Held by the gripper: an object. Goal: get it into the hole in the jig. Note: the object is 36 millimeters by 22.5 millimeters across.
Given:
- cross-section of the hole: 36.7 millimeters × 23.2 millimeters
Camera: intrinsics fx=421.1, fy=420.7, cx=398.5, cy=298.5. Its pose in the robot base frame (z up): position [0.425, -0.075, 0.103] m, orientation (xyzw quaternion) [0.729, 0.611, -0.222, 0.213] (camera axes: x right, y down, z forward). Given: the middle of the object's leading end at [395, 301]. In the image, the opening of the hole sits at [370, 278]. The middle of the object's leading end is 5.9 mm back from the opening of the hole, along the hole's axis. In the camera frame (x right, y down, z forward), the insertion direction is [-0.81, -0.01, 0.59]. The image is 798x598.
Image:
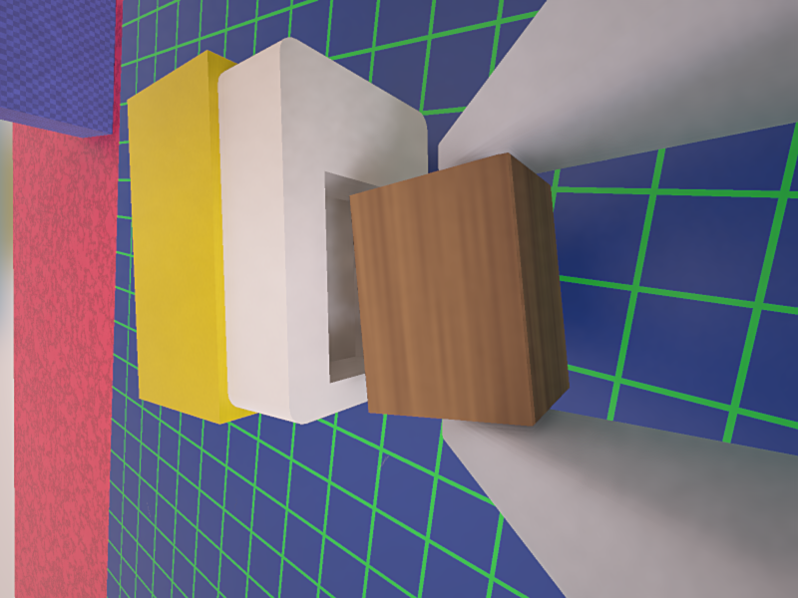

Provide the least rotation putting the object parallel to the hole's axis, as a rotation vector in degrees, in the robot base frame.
[3, 0, -5]
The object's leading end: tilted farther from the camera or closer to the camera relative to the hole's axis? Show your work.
Leading end at [395, 301]
20 mm back along its center line: [497, 291]
If it were straight, that would be at [496, 302]
The difference has a component of 2.4 px farther from the camera
At about 2.47 px/mm, that's 2.4 / 2.47 = 1.0 mm
Its back end leans asin(1.0 / 20) = 3° that way, so its leading end points closer to the camera
Final answer: Closer
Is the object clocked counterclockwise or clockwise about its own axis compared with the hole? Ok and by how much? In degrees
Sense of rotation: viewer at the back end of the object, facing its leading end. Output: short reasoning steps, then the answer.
Across its leading end, its midline runs from [386, 205] to [403, 396]
Matched to the hole, that would run from [386, 205] to [403, 396]
So it's rolled about 0°
Final answer: 0°
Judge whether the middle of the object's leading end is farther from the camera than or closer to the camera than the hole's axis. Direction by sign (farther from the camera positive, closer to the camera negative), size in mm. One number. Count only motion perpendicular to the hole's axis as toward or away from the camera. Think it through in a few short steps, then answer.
Leading end at [395, 301], hole at [370, 278]
Gap along the axis ≈ 5.9 mm
Pushed straight in, it lands at [371, 300]
Its miss has a component of 1.0 px farther from the camera
Scale that way ≈ 3.27 px/mm
Offset = 1.0 / 3.27 = 0.3 mm
Final answer: +0.3
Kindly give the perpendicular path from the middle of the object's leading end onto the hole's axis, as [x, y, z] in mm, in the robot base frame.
[-4.4, 0.7, 0.2]
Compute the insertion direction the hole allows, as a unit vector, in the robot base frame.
[-0.17, -0.99, 0.00]
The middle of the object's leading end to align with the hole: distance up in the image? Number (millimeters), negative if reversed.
+4.4
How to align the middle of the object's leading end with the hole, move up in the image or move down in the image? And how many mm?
4.4 mm up
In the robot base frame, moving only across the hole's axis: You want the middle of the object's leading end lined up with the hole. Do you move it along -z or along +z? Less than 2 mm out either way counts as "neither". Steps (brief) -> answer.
Move down in the image ≈ -4.4 mm, along [0.99, -0.17, 0.02]
Move farther from the camera ≈ -0.3 mm, along [0.02, 0.00, -1.00]
z: -4.4 × 0.02 + -0.3 × -1.0 = 0.2 mm
Final answer: neither
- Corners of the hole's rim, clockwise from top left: [324, 171], [402, 193], [405, 362], [329, 383]
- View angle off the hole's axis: 50°
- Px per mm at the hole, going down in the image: 5.1
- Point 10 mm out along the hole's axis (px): [412, 276]
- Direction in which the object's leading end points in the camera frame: [-0.83, 0.08, 0.55]
